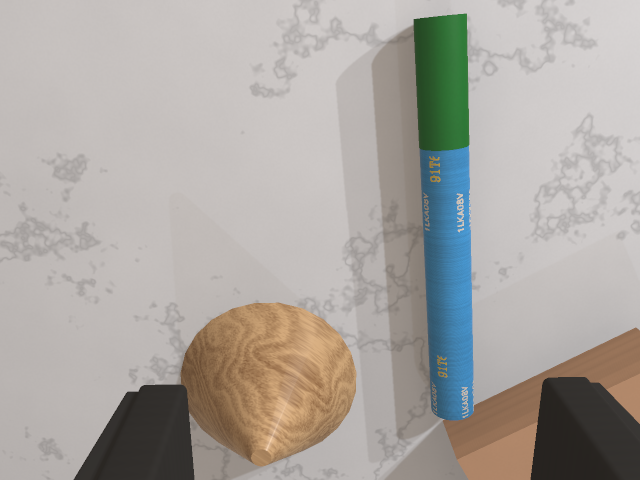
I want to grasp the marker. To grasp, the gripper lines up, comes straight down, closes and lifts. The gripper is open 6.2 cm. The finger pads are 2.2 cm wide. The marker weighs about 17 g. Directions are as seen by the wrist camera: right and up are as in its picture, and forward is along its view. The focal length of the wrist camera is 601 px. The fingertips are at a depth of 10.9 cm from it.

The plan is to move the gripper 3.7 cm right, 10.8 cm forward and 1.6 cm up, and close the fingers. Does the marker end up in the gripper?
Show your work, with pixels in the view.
Open fingertips: (360, 298) and (531, 295)
Their height above the table: 0.6 cm
Way in: clear.
The fingers overlap it by 1.0 cm from their tips.
Width at the pads: 1.7 cm
Once gripped, the pads press on it head-on.
Weight: about 17 g
Center of mass: (446, 231), 2.5 cm horizontally from the middle of where it's gripped
The pads can hold that.
Answer: Yes.

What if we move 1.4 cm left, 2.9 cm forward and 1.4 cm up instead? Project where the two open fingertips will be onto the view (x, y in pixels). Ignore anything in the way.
(157, 341) and (428, 336)
